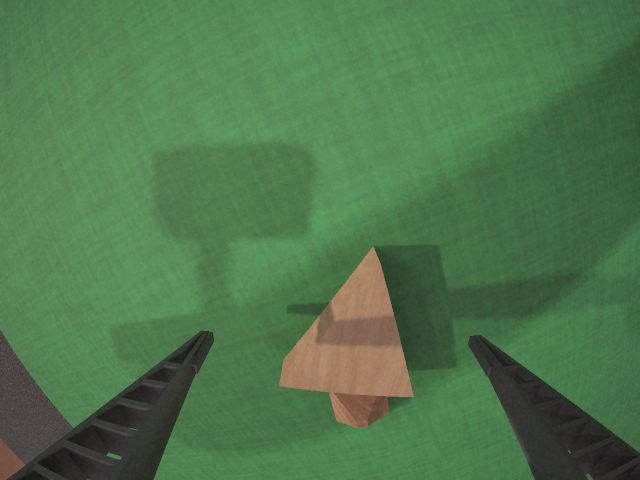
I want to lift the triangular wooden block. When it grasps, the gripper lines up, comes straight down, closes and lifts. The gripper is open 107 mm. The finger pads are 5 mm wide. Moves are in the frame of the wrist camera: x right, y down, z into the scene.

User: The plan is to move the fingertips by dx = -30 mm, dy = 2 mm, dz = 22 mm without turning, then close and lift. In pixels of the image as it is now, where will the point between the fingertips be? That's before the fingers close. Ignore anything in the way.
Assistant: [275, 333]

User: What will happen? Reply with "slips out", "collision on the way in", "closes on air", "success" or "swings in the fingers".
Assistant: collision on the way in

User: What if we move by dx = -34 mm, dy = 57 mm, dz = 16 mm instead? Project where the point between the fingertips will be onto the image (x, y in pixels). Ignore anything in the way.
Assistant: [270, 436]

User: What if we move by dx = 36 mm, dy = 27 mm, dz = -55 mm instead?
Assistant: [475, 474]

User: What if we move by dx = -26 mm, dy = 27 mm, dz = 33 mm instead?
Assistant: [288, 372]

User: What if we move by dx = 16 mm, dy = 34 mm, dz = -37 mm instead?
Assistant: [398, 465]

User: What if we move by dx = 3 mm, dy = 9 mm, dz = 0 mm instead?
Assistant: [352, 364]

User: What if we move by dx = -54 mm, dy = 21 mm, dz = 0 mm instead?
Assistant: [217, 385]
